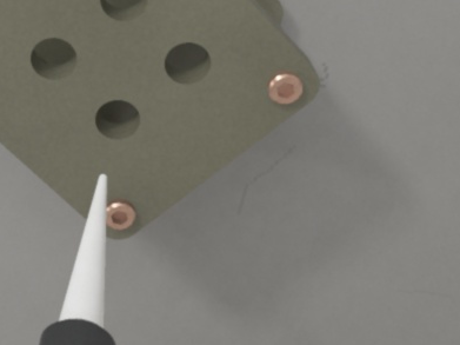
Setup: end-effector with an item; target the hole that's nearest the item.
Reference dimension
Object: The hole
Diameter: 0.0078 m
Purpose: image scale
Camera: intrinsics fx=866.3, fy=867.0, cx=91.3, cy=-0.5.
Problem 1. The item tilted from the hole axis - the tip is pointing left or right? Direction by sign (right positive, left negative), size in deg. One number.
6
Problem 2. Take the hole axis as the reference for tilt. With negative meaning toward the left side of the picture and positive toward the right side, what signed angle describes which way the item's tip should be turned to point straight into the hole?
-6°
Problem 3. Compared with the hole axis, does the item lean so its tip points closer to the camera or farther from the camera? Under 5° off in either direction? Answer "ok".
closer
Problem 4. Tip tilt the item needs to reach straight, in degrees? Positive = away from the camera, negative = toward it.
+8°
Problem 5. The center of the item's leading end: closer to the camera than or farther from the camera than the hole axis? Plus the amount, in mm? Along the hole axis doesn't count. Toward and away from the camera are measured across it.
farther, 3.2 mm
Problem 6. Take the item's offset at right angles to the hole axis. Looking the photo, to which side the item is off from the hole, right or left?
Left
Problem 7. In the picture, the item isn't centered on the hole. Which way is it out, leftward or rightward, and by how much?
Leftward, 2.6 mm
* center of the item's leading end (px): (103, 177)
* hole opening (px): (117, 119)
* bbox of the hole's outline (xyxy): [95, 100, 140, 139]
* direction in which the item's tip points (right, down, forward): [0.11, -0.50, 0.86]
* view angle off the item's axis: 42°
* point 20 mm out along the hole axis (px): (120, 187)
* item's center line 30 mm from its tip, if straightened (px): (104, 310)
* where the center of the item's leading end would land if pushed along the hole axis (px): (102, 136)
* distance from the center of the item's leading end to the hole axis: 4.1 mm
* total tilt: 10°
